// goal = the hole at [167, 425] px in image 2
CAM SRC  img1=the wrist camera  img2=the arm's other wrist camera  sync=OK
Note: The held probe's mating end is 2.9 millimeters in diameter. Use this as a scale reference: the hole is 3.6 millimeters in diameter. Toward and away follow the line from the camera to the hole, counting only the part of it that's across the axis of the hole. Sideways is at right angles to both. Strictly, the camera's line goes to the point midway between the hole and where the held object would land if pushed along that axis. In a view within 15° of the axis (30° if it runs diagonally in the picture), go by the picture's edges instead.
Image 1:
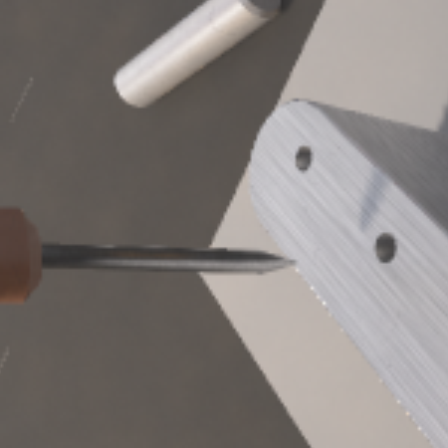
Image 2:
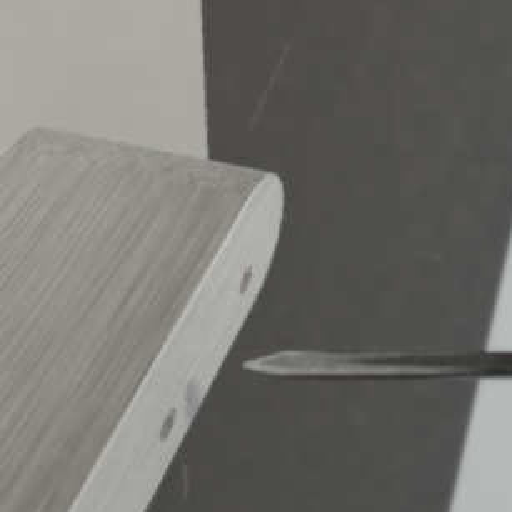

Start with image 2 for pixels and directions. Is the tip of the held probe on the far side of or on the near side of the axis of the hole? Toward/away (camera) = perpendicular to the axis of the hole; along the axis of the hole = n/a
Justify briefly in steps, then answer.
Image 2: tip at [244, 365], hole at [167, 425]
Image 1: tip at [296, 262], hole at [385, 247]
Let g be the gap along the axis, d the offset away from image 2's camera, and s the offset downward in image 2
s ≈ -7.2 mm
In image 2 it looks 5.1 mm out along the axis: 0.96 g + 0.26 d + 0.01 s = 5.1
In image 1 it looks 4.2 mm across the axis (down is positive): -1.0 d - 0.08 s = 4.2
Solving: g = 6.4 mm, d = -3.6 mm
Answer: near side

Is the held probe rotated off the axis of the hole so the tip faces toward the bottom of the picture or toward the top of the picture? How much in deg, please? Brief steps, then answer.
Tip at [244, 365]
20 mm back along its center line: [433, 365]
If it were straight, that would be at [433, 400]
The difference has a component of 33.4 px toward the top of the picture
At about 9.97 px/mm, that's 33.4 / 9.97 = 3.4 mm
Its back end leans asin(3.4 / 20) = 10° that way, so its tip points toward the bottom of the picture
Answer: 10 degrees down

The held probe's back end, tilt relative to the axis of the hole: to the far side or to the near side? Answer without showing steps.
near side
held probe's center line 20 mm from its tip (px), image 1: [132, 258]
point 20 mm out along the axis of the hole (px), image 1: [230, 212]
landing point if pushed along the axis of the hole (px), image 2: [183, 353]
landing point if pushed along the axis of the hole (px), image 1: [342, 273]

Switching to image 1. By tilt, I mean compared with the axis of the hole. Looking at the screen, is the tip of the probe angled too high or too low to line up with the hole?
Too high

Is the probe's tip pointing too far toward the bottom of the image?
No
